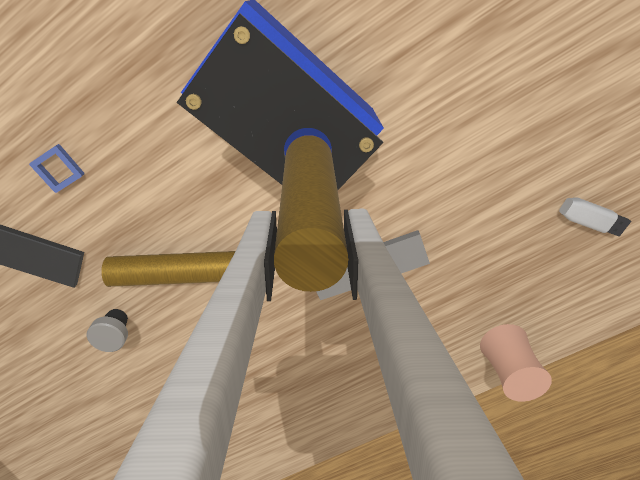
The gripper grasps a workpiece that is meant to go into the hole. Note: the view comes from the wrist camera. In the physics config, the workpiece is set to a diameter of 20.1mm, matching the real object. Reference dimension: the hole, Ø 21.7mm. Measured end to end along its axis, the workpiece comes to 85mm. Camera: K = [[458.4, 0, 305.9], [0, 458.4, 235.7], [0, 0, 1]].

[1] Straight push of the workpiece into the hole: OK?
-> Yes. It's lined up and straight, so slide it straight in.
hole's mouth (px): [307, 151]
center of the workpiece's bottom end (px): [308, 158]
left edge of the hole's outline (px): [283, 152]
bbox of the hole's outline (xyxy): [283, 127, 331, 174]
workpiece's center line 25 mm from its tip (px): [309, 179]
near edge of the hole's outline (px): [307, 127]
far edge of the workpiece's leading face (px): [309, 179]
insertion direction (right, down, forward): [0.00, -0.47, 0.88]
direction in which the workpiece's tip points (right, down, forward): [0.00, -0.47, 0.88]
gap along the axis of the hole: 8.9 mm
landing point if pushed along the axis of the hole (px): [308, 151]
